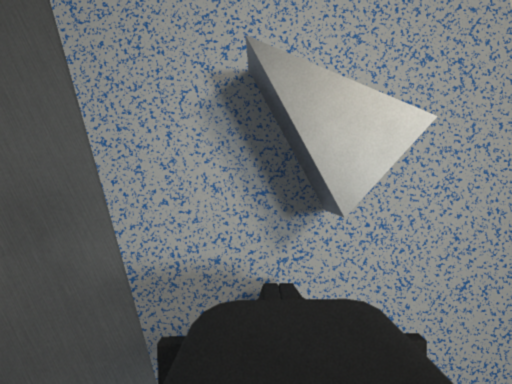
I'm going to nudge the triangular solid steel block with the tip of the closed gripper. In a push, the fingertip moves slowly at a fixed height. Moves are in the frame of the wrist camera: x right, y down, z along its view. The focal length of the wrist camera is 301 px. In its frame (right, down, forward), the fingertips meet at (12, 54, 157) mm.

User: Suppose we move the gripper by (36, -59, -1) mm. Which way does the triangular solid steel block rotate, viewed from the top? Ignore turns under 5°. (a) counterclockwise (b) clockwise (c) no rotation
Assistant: a
